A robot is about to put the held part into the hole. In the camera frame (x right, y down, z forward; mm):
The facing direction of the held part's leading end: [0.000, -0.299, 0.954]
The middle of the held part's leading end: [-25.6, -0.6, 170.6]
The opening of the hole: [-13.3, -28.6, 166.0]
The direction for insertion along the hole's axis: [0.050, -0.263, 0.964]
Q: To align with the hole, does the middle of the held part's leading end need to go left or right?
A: right
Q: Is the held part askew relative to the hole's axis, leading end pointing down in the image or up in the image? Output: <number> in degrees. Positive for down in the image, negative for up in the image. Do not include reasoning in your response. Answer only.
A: -2.1
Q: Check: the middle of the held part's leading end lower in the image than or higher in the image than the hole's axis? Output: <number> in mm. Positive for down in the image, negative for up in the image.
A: 28.2
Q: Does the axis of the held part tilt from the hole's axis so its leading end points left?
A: yes
